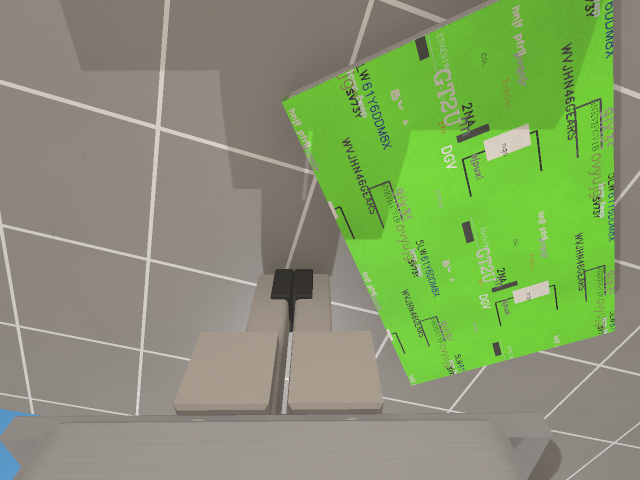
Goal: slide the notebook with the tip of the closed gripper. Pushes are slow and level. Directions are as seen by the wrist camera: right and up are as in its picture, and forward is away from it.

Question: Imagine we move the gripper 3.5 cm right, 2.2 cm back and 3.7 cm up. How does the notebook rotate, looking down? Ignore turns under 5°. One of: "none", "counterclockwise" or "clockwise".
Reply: clockwise
